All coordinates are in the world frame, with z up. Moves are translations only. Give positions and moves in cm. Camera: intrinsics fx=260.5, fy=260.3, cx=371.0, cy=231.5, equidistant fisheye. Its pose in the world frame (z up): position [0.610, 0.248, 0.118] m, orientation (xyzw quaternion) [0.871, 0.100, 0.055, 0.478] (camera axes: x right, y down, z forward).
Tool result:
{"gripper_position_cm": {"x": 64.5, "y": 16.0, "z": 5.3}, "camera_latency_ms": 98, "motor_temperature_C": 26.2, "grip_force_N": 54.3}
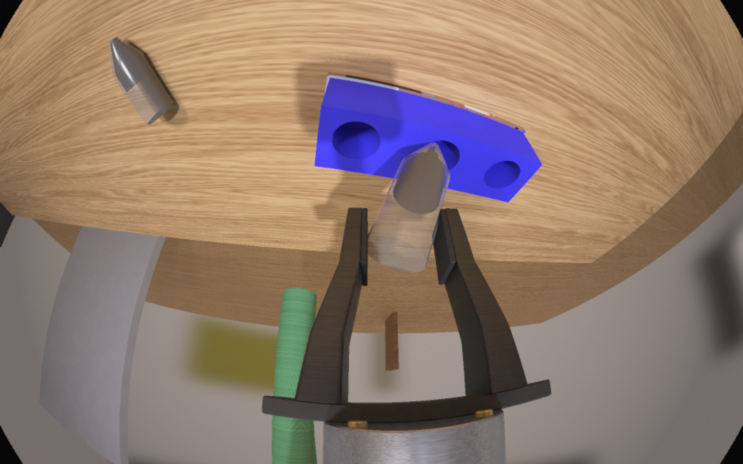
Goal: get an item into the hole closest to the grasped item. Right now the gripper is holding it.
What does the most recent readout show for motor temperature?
26.2 C

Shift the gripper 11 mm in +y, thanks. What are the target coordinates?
{"x": 64.5, "y": 17.1, "z": 5.3}

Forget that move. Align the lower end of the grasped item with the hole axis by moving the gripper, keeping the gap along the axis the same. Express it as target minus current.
{"x": 0.8, "y": -0.9, "z": 0.0}
